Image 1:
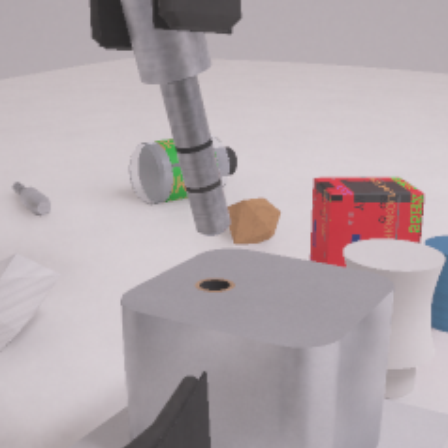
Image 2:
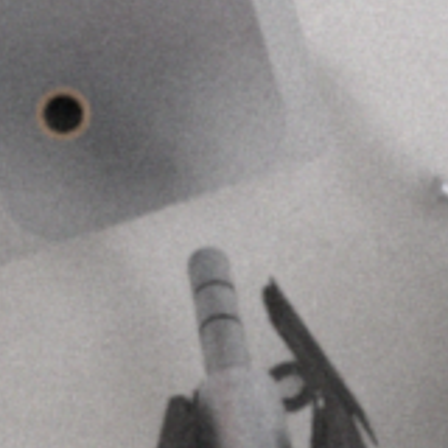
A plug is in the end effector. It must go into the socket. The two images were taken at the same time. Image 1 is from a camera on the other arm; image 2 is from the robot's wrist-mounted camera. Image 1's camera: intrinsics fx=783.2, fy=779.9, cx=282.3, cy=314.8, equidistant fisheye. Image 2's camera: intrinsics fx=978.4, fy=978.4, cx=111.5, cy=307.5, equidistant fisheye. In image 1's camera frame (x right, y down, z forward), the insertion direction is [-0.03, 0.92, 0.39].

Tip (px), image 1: (214,230)
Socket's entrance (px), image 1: (215,285)
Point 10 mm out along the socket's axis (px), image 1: (215,242)
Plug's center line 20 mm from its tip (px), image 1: (189,127)
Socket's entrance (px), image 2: (63,114)
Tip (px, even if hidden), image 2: (206,259)
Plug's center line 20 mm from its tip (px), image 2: (224,348)
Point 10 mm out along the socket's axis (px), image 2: (63,128)
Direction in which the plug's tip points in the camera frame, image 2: [-0.05, -0.65, 0.76]
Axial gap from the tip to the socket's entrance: 21.1 mm
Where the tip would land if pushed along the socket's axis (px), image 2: (189,215)
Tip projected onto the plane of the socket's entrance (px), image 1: (214,337)
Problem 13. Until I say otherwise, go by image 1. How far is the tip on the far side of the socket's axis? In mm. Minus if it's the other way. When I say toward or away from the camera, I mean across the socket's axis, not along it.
-28.0
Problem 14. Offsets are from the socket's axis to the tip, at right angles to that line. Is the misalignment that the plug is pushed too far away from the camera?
No
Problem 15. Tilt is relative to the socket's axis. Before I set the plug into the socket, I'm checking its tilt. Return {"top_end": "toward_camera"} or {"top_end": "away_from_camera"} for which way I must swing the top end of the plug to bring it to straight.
{"top_end": "away_from_camera"}
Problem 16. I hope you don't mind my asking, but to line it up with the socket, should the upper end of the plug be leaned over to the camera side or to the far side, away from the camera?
Far side
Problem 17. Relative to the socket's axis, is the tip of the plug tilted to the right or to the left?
Right
